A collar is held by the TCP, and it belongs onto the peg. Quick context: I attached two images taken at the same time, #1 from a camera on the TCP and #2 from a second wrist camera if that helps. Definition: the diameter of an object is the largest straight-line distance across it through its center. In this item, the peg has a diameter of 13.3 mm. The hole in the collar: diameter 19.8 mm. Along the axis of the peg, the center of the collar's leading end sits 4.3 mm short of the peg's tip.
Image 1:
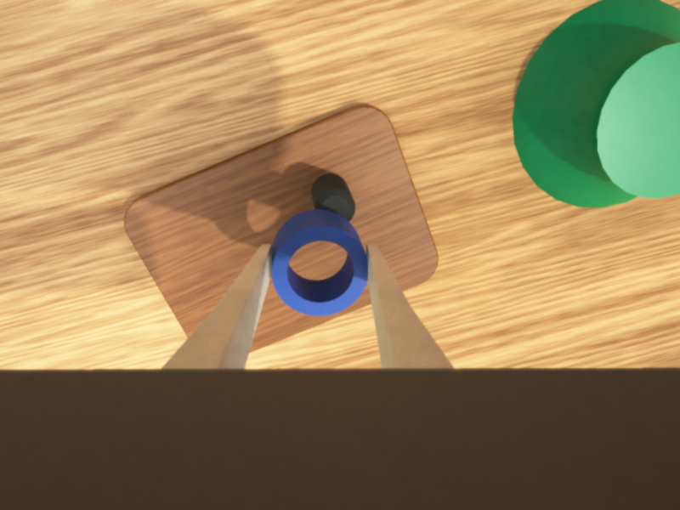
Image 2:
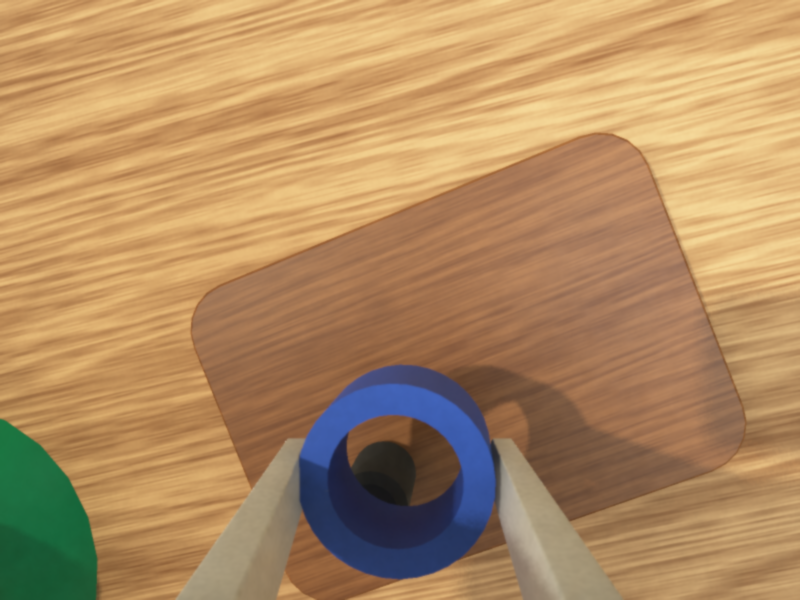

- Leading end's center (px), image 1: (316, 252)
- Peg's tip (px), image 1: (335, 210)
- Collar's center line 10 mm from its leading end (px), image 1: (319, 263)
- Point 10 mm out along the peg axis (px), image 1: (339, 220)
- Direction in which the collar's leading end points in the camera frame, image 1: [-0.11, -0.36, 0.93]
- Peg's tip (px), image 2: (370, 511)
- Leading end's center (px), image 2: (404, 448)
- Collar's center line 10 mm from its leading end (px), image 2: (399, 467)
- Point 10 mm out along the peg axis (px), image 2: (361, 533)
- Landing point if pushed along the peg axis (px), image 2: (406, 441)
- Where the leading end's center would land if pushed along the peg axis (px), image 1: (316, 247)
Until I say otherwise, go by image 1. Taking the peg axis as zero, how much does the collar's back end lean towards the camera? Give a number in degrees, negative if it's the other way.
1
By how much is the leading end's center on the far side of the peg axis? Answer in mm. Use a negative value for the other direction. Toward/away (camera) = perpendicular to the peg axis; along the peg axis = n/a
11
